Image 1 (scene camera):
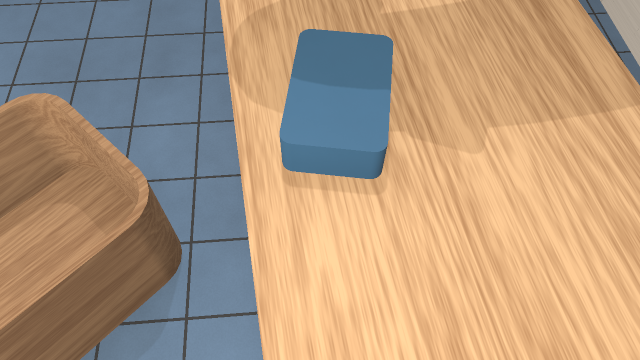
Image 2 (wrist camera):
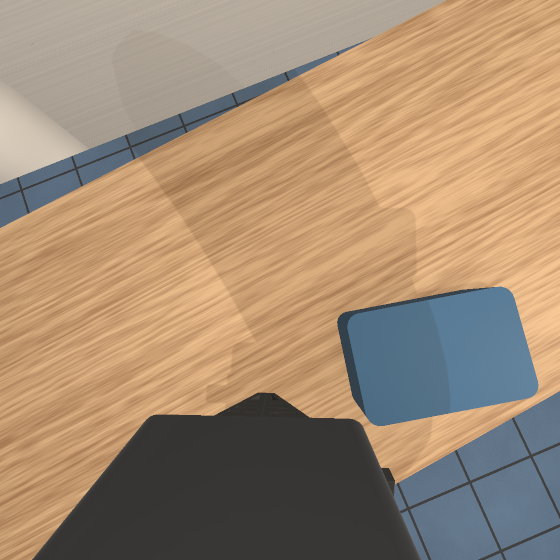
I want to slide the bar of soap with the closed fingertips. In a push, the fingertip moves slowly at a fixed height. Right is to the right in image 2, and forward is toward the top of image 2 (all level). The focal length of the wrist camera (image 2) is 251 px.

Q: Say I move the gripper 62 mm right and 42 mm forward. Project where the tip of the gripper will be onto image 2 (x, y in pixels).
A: [375, 322]

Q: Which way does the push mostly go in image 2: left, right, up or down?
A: right

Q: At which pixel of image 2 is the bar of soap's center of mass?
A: [426, 350]

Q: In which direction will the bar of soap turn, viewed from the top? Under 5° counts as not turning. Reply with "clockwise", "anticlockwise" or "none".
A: clockwise

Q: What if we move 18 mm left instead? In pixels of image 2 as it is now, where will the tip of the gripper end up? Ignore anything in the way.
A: [234, 398]
